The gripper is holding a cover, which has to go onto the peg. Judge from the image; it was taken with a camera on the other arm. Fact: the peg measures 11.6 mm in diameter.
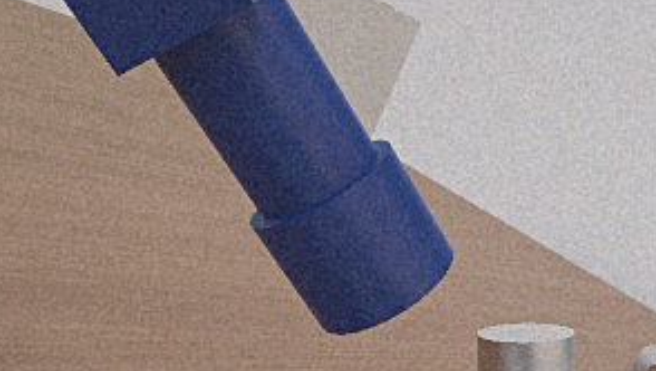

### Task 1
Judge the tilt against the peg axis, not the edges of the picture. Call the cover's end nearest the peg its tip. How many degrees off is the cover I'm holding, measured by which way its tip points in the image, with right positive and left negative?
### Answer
27.4°
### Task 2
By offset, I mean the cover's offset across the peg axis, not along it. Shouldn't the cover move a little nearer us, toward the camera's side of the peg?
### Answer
Yes
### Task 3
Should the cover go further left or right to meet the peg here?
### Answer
right
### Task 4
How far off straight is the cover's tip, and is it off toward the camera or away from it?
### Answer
16.8°, away from the camera
